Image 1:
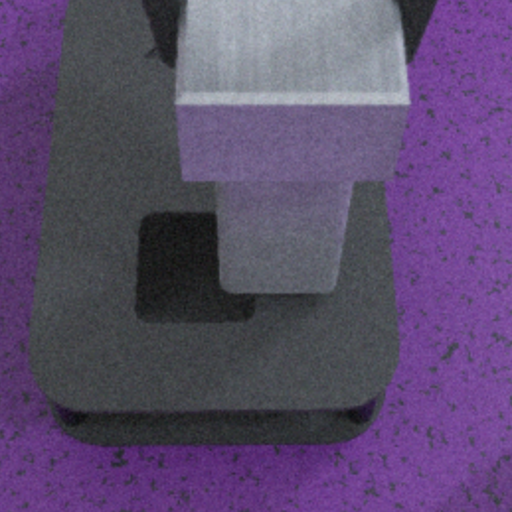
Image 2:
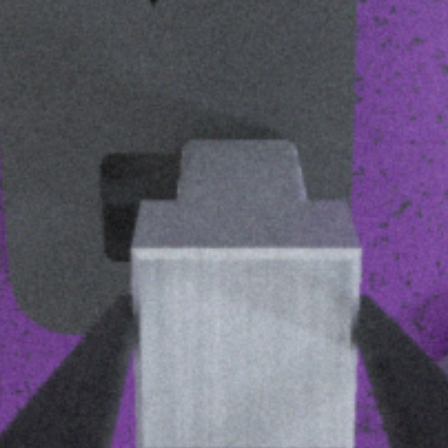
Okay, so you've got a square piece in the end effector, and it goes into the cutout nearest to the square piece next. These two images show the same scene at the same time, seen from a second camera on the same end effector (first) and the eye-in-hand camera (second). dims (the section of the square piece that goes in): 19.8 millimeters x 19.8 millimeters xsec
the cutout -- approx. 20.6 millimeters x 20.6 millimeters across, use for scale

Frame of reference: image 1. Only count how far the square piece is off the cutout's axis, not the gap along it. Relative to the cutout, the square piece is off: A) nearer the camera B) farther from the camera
B
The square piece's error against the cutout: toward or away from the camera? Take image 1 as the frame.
Away
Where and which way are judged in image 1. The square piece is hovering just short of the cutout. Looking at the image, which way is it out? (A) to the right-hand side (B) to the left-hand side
A
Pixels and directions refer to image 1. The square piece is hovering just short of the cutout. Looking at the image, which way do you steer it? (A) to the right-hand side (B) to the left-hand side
B
